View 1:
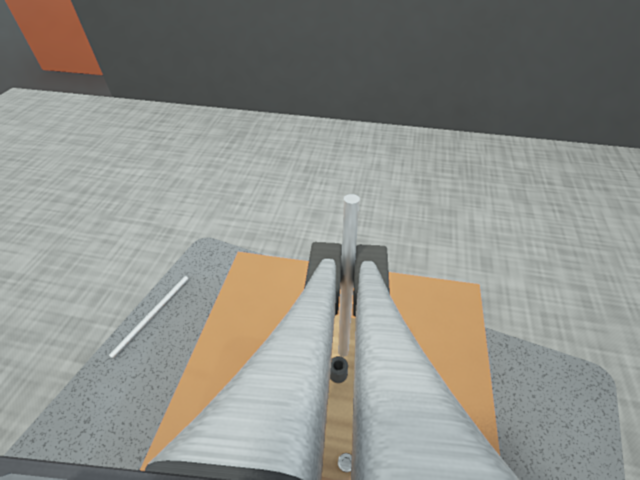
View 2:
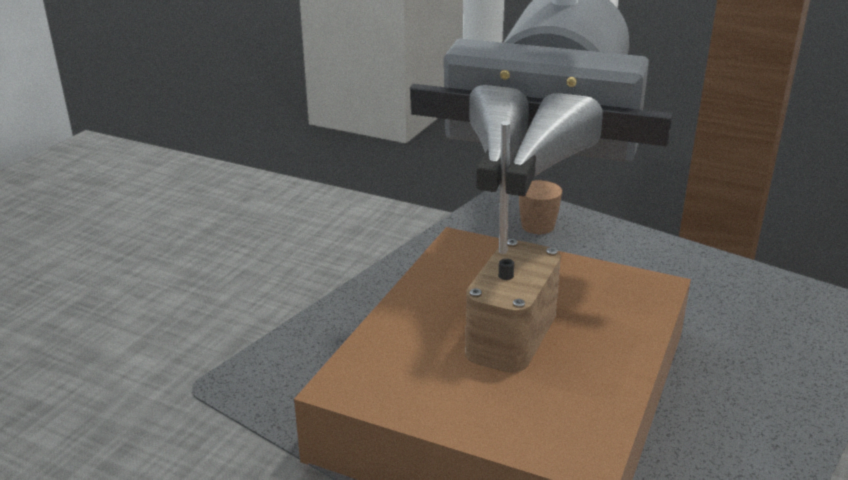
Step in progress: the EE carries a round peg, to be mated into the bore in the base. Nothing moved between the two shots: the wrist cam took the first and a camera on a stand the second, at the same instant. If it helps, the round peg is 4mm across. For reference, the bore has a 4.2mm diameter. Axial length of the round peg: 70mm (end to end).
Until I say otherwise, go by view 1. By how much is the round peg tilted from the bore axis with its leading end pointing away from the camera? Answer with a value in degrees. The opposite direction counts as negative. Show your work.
Leading end at (343, 352)
50 mm back along its center line: (348, 255)
If it were straight, that would be at (347, 268)
The difference has a component of 13.3 px away from the camera
At about 2.68 px/mm, that's 13.3 / 2.68 = 5.0 mm
Its back end leans asin(5.0 / 50) = 6° that way, so its leading end points toward the camera
Answer: -6
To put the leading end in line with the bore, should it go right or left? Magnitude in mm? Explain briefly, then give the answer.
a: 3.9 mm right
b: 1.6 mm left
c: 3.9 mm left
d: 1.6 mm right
Leading end at (343, 352), bore at (338, 364)
Gap along the axis ≈ 6.8 mm
Pushed straight in, it lands at (342, 360)
Its miss has a component of 4.2 px right
Scale that way ≈ 2.59 px/mm
Offset = 4.2 / 2.59 = 1.6 mm
Answer: b
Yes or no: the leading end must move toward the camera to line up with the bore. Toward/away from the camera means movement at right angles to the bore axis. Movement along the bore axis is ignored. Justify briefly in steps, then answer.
View 1: leading end at (343, 352), bore at (338, 364)
View 2: leading end at (503, 251), bore at (506, 261)
Let g be the gap along the axis, d the offset away from view 1's camera, and s the offset to the right in view 1
s ≈ 1.6 mm
In view 1 it looks 4.6 mm out along the axis: 0.43 g + 0.9 d - 0.01 s = 4.6
In view 2 it looks 5.0 mm out along the axis: 0.86 g - 0.51 d + 0.11 s = 5.0
Solving: g = 6.7 mm, d = 1.9 mm
Answer: yes
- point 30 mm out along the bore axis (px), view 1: (340, 323)
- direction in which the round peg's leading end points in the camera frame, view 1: [0.01, 0.75, 0.66]
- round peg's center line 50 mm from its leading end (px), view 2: (504, 162)
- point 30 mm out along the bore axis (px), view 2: (509, 207)
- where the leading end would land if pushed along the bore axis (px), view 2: (502, 263)
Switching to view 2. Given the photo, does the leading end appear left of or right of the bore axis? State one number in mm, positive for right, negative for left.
-2.0
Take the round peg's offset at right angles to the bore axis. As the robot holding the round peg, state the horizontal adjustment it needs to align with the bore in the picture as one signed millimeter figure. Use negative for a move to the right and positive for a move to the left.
-2.0 mm
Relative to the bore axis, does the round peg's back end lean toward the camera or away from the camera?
toward
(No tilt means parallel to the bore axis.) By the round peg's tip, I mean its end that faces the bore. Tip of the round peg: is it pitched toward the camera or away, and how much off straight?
Away, 6°
